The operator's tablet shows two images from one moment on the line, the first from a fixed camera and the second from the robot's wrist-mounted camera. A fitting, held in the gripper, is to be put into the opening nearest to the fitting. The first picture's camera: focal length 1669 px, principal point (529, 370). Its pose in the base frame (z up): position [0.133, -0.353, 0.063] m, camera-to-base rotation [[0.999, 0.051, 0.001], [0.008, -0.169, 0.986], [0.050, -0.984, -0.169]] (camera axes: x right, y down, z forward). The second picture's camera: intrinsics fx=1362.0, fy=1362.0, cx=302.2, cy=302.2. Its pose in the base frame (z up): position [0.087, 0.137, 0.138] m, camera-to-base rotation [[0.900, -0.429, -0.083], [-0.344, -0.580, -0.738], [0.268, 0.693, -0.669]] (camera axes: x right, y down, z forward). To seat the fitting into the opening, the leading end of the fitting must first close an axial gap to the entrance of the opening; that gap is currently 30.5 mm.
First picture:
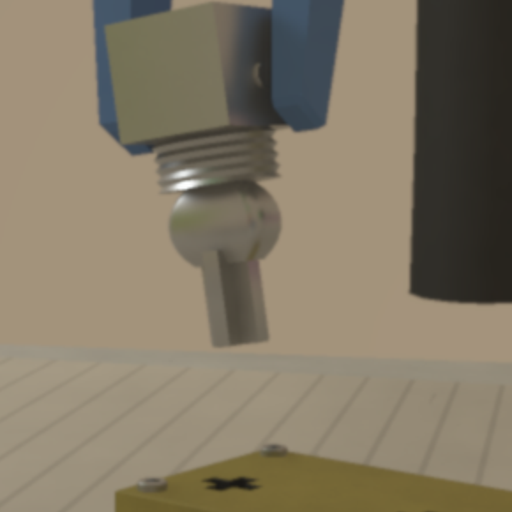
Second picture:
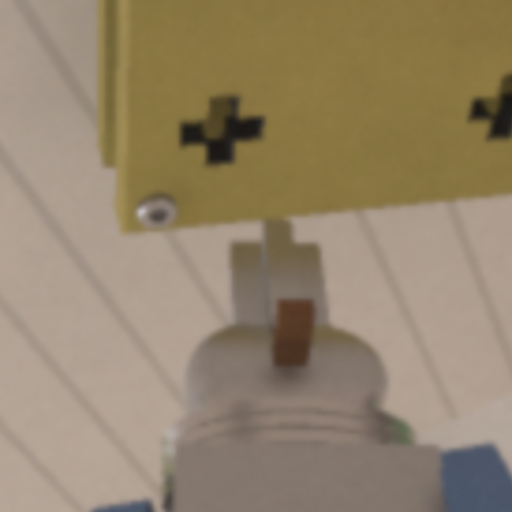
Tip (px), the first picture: (240, 344)
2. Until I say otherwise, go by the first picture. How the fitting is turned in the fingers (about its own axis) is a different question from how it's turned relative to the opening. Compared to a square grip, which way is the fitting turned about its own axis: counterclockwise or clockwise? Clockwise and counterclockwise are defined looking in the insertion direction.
Clockwise
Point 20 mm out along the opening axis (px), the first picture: (233, 393)
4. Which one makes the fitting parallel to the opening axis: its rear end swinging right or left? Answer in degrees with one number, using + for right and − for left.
9
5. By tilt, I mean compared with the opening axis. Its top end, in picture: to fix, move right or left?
right
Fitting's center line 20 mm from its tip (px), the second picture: (282, 356)
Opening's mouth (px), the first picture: (231, 483)
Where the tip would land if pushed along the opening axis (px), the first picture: (237, 481)
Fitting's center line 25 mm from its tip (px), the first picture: (225, 229)
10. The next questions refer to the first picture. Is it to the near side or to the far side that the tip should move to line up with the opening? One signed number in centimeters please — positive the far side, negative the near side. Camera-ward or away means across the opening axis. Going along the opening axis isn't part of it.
-0.18
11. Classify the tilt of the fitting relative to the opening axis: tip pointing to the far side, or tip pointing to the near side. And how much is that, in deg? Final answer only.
Near side, 7°
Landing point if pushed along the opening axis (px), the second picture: (223, 119)
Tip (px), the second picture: (273, 251)
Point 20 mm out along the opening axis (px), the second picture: (253, 214)
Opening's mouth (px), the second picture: (222, 131)
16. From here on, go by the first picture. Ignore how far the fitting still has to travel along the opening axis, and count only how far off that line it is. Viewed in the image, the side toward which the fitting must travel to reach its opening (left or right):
Left
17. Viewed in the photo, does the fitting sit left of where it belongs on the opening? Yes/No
No
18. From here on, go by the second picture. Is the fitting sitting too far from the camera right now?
No
